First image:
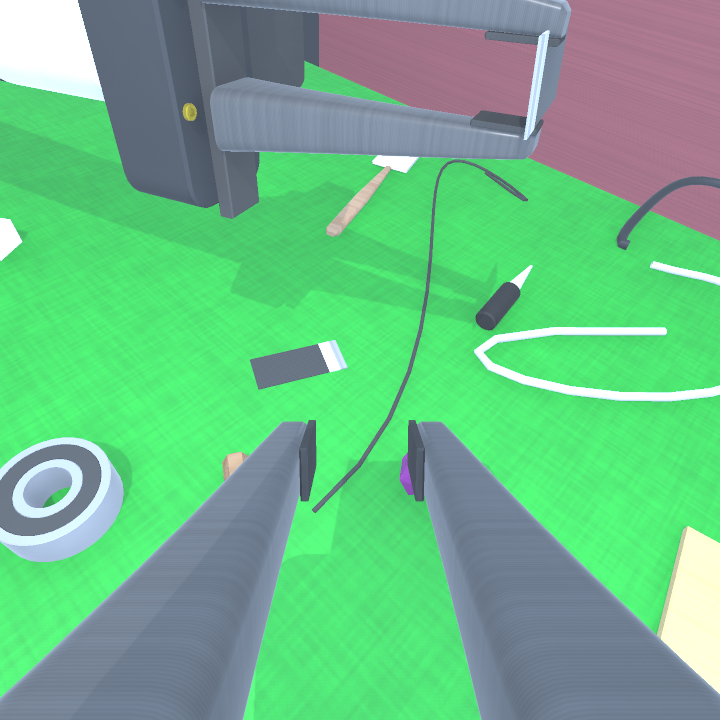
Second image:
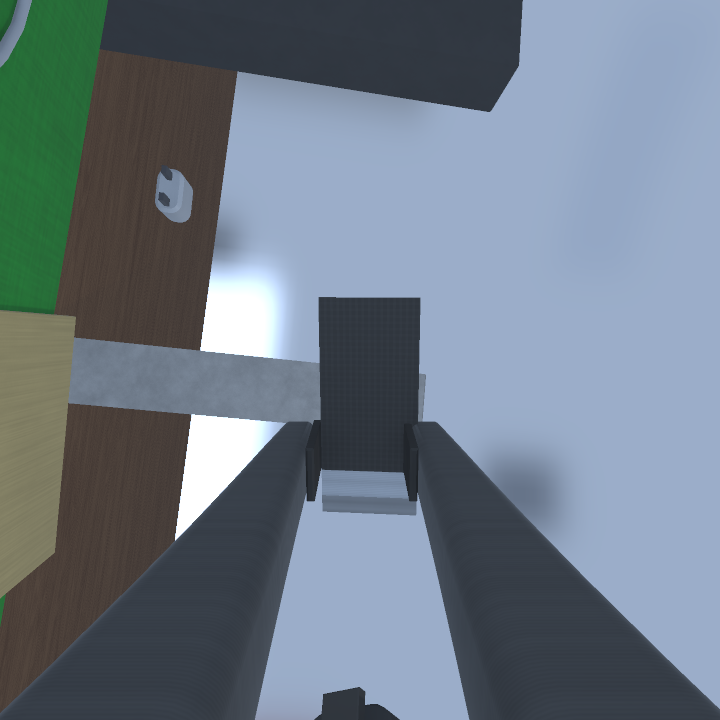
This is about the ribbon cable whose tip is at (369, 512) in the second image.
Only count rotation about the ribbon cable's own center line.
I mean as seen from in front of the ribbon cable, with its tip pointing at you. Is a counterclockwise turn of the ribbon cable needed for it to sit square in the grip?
No

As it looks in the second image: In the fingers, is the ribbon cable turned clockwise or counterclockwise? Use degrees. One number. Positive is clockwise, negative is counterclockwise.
5
